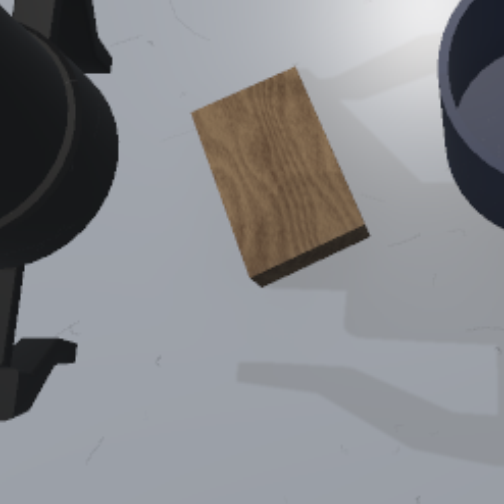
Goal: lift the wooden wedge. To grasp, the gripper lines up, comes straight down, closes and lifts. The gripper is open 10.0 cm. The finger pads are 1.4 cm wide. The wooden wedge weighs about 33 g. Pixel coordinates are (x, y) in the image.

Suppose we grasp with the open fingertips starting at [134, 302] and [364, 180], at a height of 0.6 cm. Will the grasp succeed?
Yes
